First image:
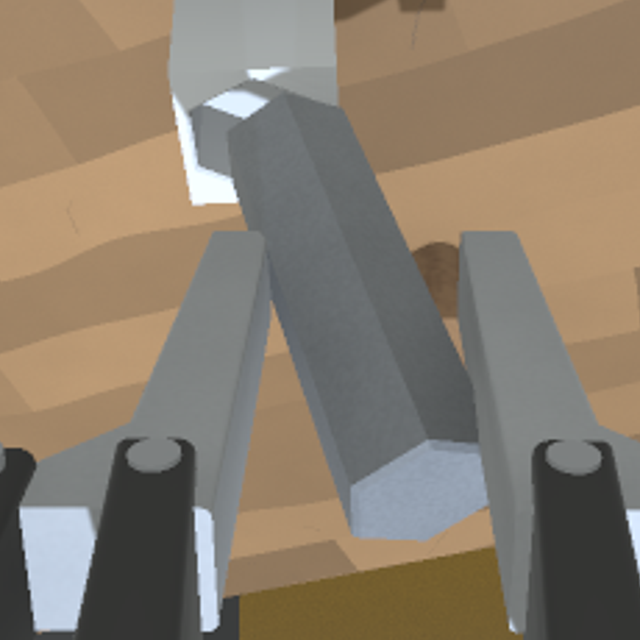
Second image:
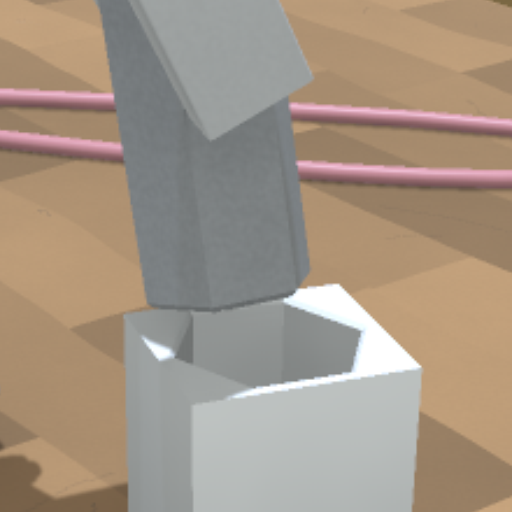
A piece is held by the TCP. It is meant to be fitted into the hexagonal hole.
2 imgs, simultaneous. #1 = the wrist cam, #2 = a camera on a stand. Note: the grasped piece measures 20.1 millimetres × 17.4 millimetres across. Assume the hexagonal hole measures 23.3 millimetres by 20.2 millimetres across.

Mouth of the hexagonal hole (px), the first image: (260, 139)
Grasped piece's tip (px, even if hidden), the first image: (285, 143)
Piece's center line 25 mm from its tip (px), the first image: (332, 259)
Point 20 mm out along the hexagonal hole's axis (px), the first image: (258, 237)
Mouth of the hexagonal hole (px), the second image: (269, 340)
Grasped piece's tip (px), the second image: (230, 293)
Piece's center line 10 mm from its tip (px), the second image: (218, 207)
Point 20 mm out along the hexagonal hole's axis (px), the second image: (273, 175)
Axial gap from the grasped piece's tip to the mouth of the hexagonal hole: 4.6 mm
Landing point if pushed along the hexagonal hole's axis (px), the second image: (230, 329)
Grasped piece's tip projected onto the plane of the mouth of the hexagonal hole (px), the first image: (285, 122)

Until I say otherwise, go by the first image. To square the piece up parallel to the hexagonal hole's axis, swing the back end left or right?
Left

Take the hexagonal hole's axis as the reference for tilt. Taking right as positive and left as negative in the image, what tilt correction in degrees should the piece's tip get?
14°

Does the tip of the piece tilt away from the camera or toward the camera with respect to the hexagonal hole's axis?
Away

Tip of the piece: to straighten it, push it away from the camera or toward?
Toward

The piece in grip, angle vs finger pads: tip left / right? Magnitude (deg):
17 degrees left

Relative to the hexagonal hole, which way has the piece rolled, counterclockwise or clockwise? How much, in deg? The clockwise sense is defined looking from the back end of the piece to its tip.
1 degree clockwise

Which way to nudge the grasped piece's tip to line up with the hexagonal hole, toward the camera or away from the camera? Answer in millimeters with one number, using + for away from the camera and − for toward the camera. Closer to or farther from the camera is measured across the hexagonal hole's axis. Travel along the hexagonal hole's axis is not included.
+3.6

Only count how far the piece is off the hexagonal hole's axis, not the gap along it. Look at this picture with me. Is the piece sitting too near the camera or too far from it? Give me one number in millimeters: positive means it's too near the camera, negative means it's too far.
+3.6 mm

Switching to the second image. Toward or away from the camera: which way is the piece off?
Away from the camera

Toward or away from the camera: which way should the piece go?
Toward the camera
